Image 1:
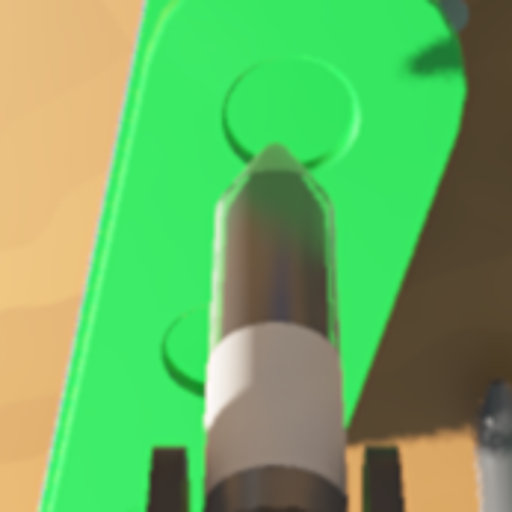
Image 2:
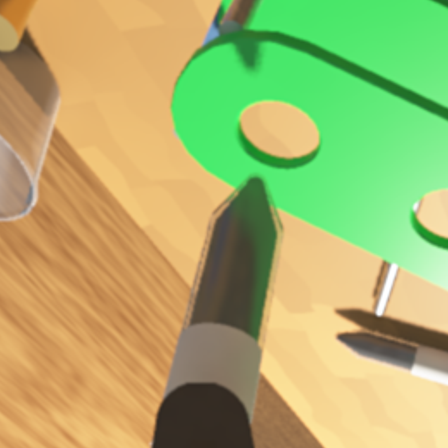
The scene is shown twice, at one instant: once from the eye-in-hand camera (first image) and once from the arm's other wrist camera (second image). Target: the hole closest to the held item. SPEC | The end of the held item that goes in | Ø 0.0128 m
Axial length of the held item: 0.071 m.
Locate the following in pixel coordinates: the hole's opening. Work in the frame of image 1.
[290, 118]
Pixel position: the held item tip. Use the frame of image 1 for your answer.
[275, 154]
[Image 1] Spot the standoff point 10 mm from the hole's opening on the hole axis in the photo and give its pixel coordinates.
[293, 161]
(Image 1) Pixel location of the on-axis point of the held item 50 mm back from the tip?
[275, 489]
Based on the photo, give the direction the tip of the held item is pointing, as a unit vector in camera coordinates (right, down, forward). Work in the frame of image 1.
[0.00, -0.70, 0.71]
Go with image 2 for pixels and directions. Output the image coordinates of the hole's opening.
[276, 136]
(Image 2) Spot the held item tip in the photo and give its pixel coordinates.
[256, 178]
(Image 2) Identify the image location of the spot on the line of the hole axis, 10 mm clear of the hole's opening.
[263, 172]
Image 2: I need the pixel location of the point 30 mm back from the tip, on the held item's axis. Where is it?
[226, 319]
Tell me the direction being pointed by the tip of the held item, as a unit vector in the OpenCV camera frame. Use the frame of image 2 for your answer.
[0.21, -0.69, 0.69]
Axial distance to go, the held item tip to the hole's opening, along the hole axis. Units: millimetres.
9.9 mm
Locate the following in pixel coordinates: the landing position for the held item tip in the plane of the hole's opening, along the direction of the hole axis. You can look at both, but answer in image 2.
[270, 142]
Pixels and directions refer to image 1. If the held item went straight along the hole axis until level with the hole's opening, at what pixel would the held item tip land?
[273, 112]
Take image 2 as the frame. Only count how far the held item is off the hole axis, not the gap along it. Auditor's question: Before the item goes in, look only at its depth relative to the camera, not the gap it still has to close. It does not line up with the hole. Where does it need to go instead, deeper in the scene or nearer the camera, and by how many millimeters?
Nearer the camera, 2.1 mm
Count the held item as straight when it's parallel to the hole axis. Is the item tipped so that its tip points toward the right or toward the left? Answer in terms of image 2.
Its tip points toward the left.
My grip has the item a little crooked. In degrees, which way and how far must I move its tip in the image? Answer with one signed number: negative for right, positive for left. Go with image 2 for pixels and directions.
-6°
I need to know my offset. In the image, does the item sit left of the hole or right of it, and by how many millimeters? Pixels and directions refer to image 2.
Left of it, 0.7 mm
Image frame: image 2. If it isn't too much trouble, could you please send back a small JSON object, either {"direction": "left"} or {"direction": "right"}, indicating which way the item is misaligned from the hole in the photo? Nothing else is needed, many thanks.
{"direction": "left"}
